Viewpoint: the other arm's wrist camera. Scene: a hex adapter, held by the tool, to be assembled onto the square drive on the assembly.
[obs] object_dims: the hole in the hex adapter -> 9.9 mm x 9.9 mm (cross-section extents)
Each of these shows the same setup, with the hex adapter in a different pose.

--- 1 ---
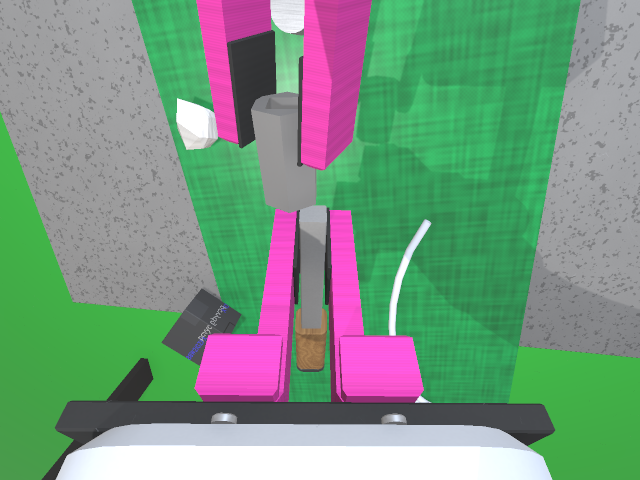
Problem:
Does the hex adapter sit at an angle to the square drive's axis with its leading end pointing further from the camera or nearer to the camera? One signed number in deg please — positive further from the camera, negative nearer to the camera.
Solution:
-1
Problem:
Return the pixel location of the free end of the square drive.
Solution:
(313, 213)

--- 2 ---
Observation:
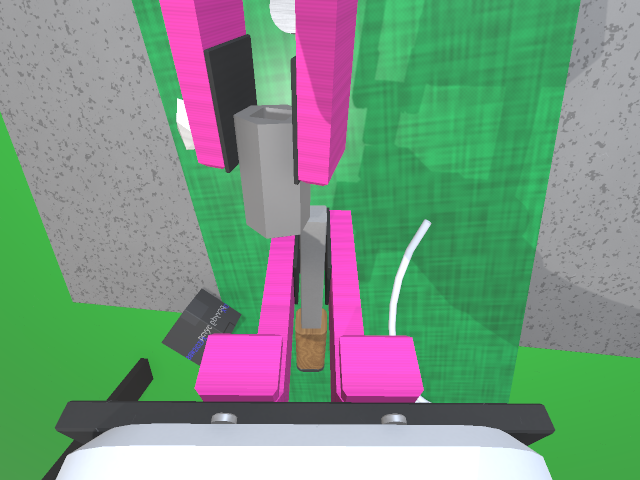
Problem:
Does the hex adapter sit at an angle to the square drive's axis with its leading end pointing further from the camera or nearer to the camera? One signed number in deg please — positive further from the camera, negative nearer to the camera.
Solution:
-6
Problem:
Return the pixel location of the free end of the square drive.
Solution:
(313, 213)

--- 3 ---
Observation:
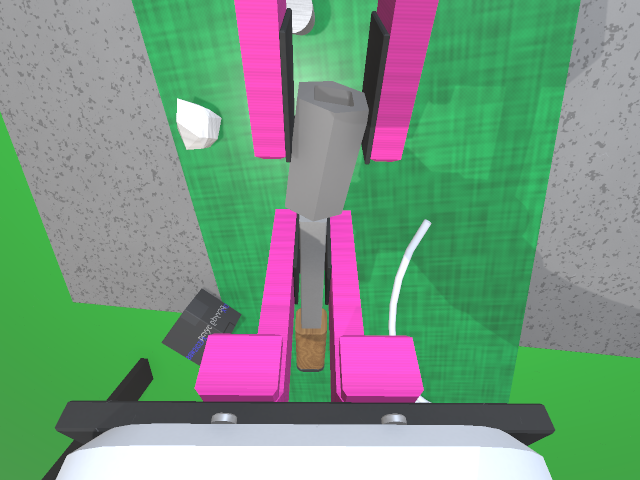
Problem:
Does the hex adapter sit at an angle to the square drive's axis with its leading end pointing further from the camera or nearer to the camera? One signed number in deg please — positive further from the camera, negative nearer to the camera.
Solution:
+2
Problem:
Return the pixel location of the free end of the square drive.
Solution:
(313, 213)

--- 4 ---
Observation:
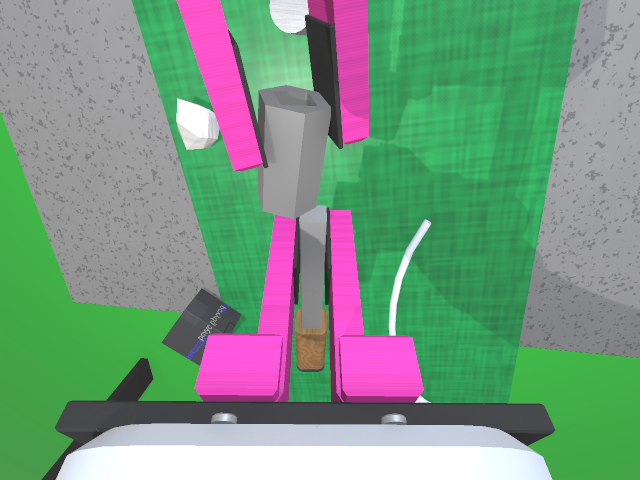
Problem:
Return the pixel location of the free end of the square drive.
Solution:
(313, 213)

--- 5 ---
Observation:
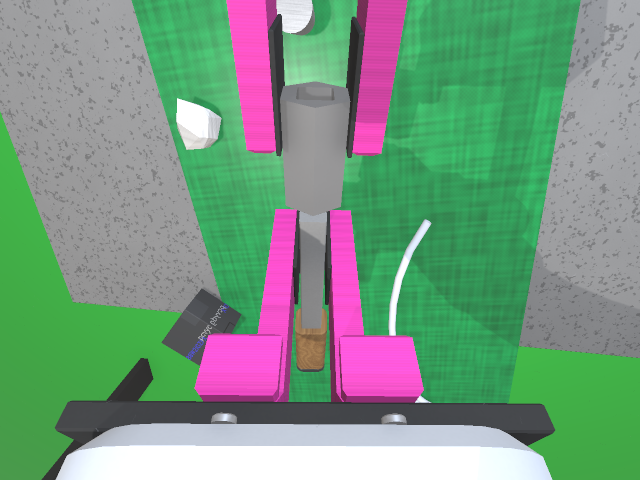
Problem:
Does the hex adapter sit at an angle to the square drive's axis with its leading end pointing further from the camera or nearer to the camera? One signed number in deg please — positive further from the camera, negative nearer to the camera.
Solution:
0
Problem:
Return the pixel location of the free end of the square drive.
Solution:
(313, 213)

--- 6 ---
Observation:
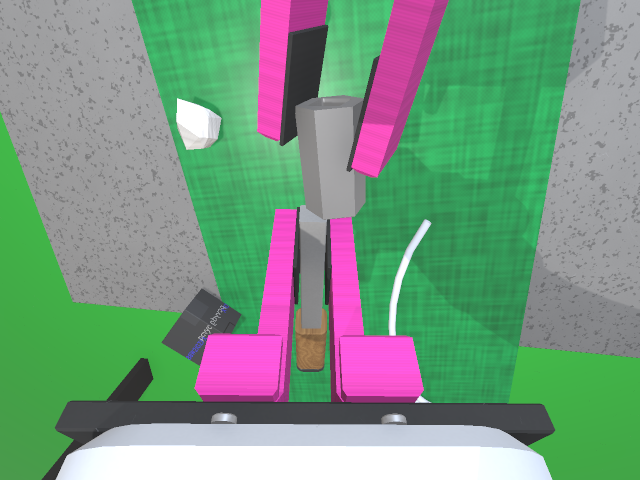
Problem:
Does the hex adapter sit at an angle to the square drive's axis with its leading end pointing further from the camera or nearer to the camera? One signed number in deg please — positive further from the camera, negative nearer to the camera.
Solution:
-9
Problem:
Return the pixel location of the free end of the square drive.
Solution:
(313, 213)

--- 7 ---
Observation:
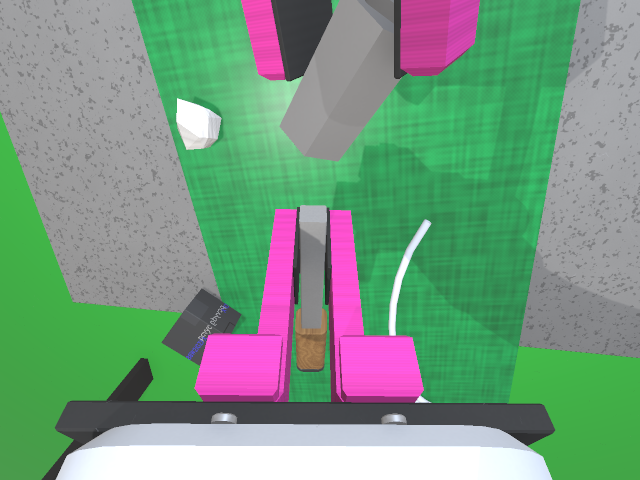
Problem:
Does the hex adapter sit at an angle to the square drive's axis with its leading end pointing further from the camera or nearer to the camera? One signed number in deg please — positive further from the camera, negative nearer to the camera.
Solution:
+16
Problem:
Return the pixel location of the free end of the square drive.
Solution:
(313, 213)
